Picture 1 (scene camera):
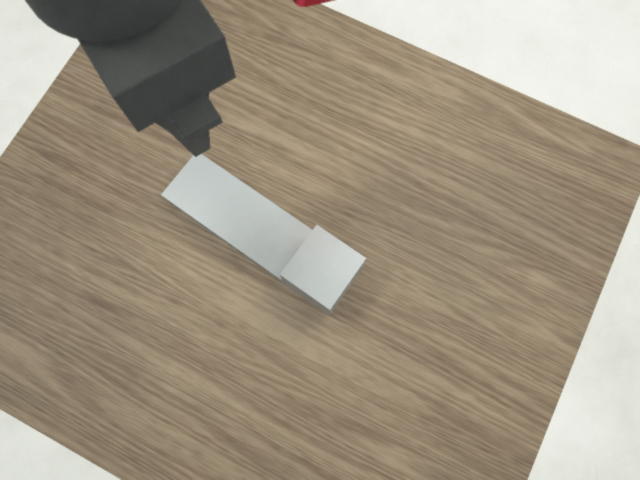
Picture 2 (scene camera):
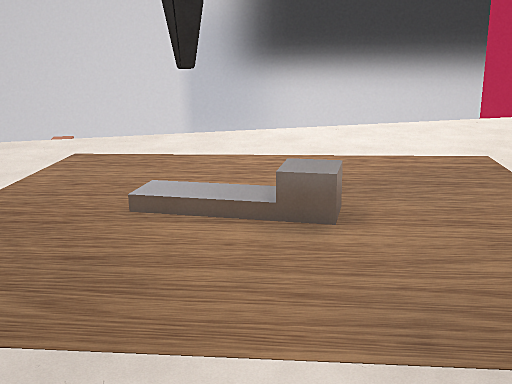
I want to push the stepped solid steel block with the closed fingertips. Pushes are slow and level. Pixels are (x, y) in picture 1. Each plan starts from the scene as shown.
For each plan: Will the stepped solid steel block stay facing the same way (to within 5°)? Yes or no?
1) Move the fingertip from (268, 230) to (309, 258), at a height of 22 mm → Yes
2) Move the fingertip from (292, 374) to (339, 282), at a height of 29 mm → No
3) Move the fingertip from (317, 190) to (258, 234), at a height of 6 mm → No
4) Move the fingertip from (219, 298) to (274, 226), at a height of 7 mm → No
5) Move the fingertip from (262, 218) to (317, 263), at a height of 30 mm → Yes
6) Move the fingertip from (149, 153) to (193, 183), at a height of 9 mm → Yes
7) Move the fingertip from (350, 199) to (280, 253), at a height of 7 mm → No
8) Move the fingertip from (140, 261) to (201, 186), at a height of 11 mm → No
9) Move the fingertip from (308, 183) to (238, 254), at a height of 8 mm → No
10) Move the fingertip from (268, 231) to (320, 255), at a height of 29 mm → Yes
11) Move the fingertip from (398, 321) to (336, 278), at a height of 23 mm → Yes
